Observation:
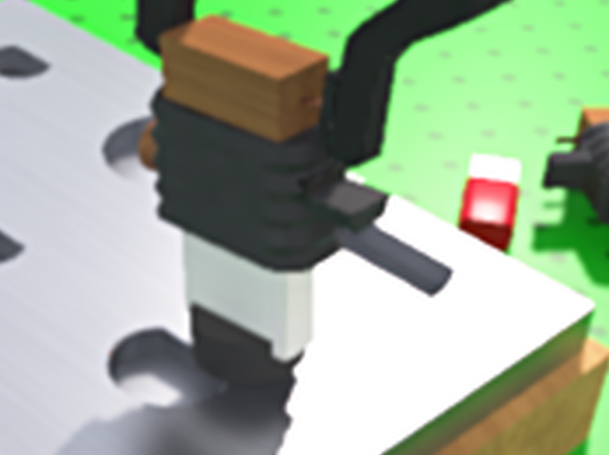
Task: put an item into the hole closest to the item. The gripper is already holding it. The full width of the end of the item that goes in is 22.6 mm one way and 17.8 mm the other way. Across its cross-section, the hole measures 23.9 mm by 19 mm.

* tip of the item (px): (249, 352)
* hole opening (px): (170, 364)
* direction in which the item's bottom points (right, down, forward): [0.03, 0.73, 0.68]
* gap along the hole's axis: 1 mm
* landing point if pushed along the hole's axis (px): (249, 358)
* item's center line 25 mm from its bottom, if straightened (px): (258, 239)
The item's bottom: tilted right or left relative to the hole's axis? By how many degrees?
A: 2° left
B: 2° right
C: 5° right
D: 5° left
C
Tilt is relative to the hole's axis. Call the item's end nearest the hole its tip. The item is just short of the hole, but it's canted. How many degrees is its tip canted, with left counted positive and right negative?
-5°
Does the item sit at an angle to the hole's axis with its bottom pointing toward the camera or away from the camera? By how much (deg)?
toward, 4°
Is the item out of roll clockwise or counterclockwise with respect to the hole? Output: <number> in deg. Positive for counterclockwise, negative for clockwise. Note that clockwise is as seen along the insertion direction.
0
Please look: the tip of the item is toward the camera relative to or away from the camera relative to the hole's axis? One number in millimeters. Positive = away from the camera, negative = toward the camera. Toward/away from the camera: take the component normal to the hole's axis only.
3
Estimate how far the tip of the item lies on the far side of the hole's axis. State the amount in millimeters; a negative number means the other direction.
3
